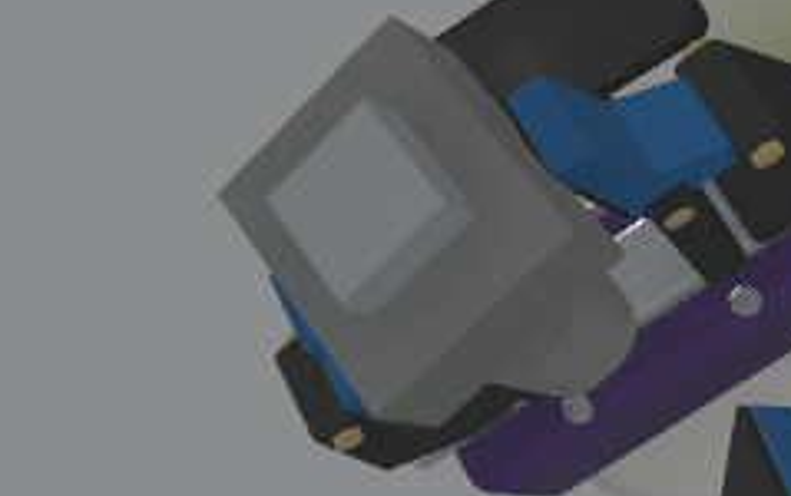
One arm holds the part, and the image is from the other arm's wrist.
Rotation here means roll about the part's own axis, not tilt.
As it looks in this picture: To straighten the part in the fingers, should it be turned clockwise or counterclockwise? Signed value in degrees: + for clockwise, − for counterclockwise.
8.8
